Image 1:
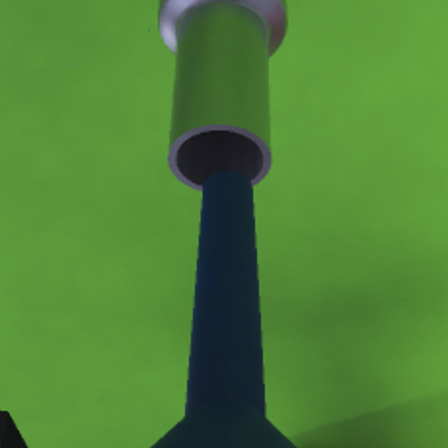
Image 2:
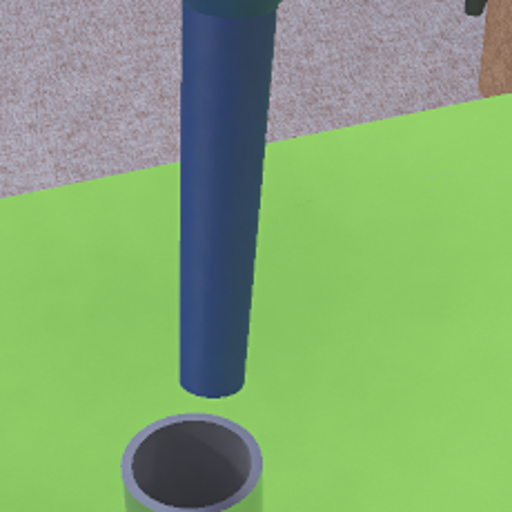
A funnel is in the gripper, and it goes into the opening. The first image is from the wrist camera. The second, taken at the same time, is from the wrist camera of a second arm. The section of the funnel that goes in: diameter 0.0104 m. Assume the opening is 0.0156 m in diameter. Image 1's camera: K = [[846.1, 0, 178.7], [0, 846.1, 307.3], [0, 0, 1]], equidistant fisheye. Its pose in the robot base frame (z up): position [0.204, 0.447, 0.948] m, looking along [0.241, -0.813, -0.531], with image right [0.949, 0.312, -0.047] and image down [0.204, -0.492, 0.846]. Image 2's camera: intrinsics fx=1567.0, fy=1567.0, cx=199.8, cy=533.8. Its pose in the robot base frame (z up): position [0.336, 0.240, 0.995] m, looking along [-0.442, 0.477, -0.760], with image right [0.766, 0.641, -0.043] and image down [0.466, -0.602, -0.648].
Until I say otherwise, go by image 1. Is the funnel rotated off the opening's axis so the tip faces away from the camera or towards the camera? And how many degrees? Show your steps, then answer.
If it were straight, the funnel would be seen about 50° from end-on
It's seen about 38° from end-on
Its tail end leans 50 - 38 = 12° towards the camera, so its tip points away from the camera
So: away, 12 deg
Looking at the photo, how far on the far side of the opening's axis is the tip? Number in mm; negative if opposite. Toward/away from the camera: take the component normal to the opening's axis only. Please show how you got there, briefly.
Image 1: tip at [227, 190], opening at [219, 160]
Image 2: tip at [211, 380], opening at [191, 463]
Let g be the gap along the axis, d the offset away from image 1's camera, and s the offset to the right in image 1
s ≈ 1.5 mm
In image 1 it looks 4.9 mm out along the axis: 0.74 g + 0.67 d = 4.9
In image 2 it looks 10.2 mm out along the axis: 0.68 g - 0.67 d - 0.29 s = 10.2
Solving: g = 10.9 mm, d = -4.8 mm
So: -4.8
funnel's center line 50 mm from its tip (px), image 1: [224, 440]
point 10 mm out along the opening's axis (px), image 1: [218, 204]
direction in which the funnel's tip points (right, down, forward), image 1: [0.05, -0.71, 0.70]
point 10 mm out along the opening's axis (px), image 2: [187, 408]
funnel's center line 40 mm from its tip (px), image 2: [226, 72]
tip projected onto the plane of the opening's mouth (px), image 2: [214, 440]
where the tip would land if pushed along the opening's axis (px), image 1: [228, 142]
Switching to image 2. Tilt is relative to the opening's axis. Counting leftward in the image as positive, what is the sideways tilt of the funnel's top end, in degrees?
-5°
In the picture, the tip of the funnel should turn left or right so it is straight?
right
